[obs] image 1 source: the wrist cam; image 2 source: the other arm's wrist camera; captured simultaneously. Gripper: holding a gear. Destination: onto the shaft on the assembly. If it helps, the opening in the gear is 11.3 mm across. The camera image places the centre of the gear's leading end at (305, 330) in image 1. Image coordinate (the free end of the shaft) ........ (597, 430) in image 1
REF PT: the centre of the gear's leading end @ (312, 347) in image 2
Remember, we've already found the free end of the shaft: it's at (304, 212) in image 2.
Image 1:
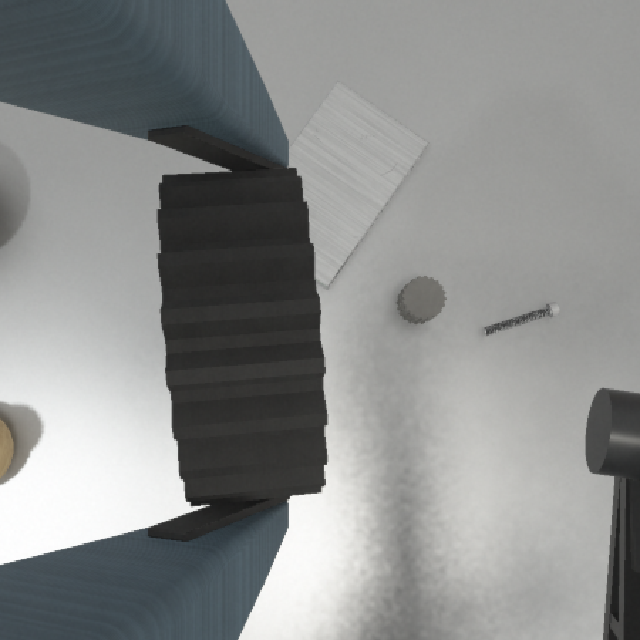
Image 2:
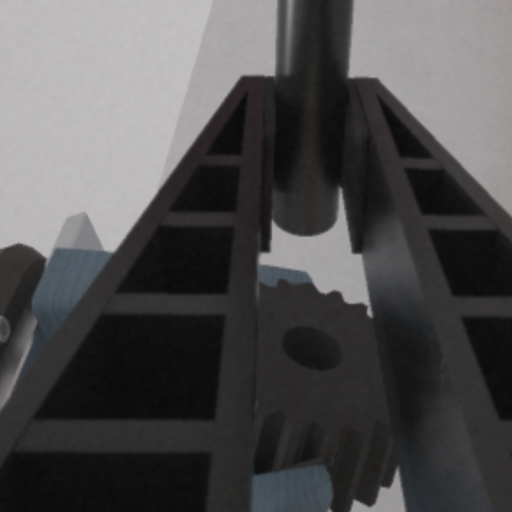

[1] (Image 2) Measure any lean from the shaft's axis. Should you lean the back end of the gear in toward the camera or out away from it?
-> away
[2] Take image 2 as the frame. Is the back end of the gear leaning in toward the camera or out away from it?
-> toward
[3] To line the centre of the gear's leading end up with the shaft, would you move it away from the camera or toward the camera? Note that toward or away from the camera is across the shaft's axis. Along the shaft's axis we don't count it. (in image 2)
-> toward
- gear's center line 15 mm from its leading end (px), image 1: (183, 340)
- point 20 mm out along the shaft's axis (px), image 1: (427, 405)
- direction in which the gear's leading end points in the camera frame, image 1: [0.99, -0.08, 0.13]
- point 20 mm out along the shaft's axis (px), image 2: (299, 311)
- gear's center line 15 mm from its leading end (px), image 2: (292, 419)
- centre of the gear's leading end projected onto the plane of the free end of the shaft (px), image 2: (322, 183)
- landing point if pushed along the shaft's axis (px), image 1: (598, 371)
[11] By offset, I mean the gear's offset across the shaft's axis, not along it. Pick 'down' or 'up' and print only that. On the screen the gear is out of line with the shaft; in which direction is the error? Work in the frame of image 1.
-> up
